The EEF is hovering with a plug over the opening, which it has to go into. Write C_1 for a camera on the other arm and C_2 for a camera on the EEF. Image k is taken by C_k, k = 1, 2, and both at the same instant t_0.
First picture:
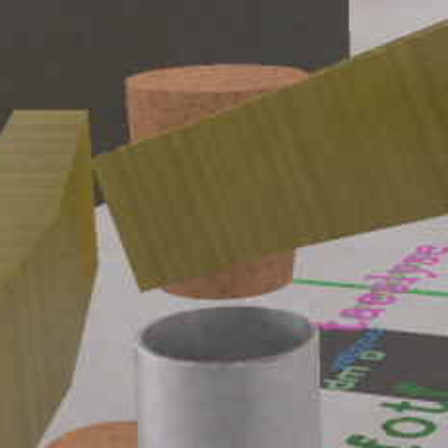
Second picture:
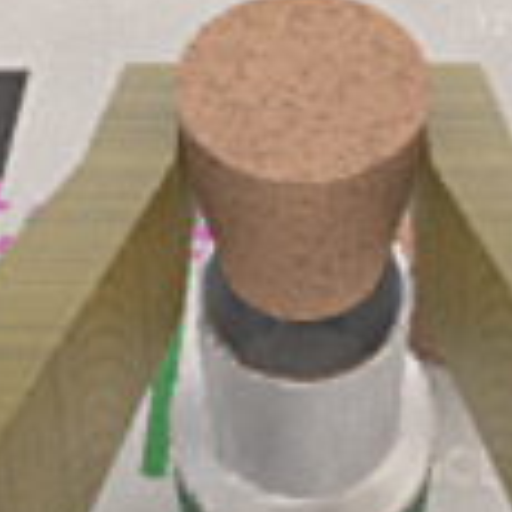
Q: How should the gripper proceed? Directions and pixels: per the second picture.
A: It's lined up and straight, so push it straight in.
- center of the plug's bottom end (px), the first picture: (224, 279)
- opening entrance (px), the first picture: (226, 332)
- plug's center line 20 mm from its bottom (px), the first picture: (220, 165)
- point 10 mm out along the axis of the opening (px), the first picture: (224, 276)
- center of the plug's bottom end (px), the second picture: (302, 247)
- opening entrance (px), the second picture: (302, 285)
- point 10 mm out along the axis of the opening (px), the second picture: (302, 245)
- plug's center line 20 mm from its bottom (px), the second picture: (302, 158)
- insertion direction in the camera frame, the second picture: [0.00, 0.69, 0.72]
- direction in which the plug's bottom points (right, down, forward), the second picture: [0.00, 0.69, 0.72]
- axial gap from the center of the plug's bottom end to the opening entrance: 10 mm
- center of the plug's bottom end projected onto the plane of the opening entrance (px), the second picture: (302, 285)
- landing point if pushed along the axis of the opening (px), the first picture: (226, 332)
